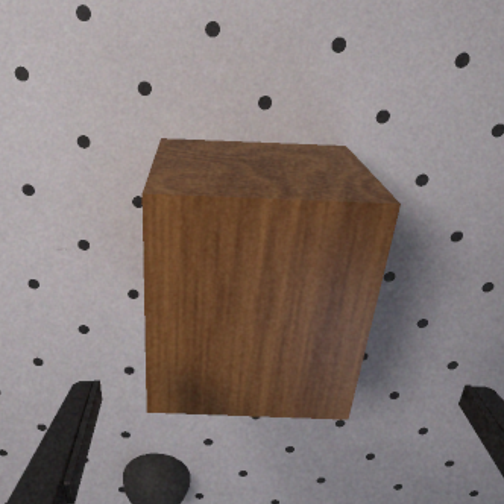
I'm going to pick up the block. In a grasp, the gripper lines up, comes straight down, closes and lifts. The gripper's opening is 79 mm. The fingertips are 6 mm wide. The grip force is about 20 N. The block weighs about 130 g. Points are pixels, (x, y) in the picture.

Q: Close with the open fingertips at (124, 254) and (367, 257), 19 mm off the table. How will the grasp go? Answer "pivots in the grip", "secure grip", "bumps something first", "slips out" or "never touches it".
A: secure grip
